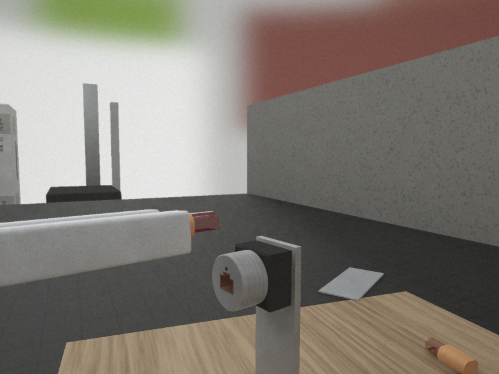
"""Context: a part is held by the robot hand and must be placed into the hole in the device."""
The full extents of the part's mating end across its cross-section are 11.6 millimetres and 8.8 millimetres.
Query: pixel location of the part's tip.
(213, 222)
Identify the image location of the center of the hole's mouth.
(226, 284)
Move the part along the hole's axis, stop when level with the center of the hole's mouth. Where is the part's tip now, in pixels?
(228, 220)
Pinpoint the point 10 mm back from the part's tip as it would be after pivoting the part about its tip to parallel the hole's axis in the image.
(196, 224)
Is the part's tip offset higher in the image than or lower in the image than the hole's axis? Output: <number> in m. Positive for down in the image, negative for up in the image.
-0.0330
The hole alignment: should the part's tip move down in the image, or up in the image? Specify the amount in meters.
0.0330 m down
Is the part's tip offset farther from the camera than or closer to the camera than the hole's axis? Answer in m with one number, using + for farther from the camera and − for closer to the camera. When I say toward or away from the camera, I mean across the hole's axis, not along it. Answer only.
-0.0124
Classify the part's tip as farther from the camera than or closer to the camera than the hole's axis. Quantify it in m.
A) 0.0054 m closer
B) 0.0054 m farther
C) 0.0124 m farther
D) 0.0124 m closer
D
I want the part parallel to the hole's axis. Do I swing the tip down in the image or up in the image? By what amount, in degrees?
0°
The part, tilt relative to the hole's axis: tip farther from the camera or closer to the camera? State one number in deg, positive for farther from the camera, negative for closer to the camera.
0
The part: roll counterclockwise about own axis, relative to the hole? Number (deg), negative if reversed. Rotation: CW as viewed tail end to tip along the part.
+6
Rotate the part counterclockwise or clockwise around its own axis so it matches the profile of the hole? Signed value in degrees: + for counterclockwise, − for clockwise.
-6
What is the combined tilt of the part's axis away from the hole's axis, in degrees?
0
